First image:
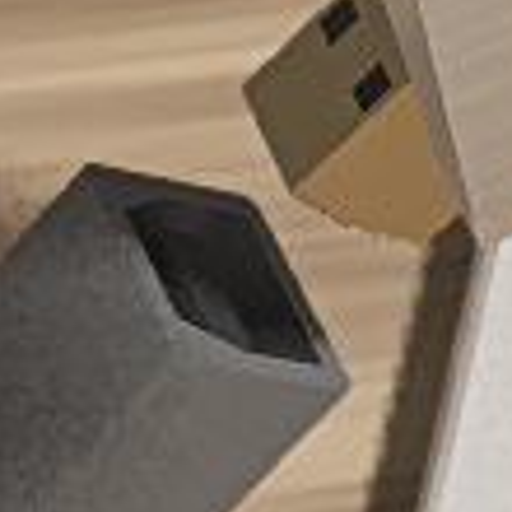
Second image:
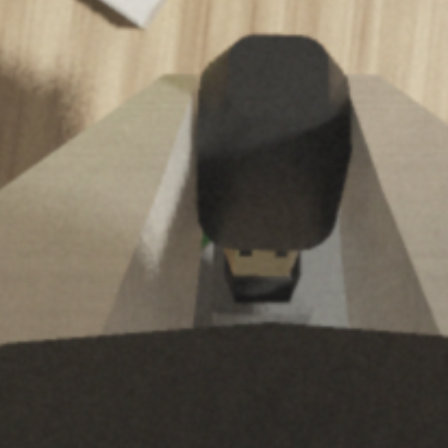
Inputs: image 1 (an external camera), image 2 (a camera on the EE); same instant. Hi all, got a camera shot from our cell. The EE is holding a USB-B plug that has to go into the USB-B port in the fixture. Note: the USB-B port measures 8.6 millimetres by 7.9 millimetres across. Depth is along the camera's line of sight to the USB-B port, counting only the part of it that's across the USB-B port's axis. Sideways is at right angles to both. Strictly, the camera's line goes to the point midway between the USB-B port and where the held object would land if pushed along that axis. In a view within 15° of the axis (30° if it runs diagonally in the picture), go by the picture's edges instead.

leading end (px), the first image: [322, 158]
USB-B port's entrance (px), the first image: [218, 276]
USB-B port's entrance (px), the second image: [262, 268]
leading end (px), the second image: [261, 243]
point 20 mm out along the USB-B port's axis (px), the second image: [262, 190]
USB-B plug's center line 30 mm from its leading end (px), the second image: [277, 89]
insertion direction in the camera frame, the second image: [-0.01, 0.56, 0.83]
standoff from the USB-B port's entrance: 7 mm
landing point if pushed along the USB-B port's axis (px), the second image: [261, 269]
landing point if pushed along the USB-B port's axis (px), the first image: [214, 273]
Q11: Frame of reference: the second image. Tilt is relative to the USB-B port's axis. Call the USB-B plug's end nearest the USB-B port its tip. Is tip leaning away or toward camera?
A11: toward
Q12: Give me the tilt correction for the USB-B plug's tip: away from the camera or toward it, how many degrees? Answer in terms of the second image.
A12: Away from the camera, 2°
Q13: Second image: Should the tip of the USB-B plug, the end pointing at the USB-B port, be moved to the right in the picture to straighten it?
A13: Yes
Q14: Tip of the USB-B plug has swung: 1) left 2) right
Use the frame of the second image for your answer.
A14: 1
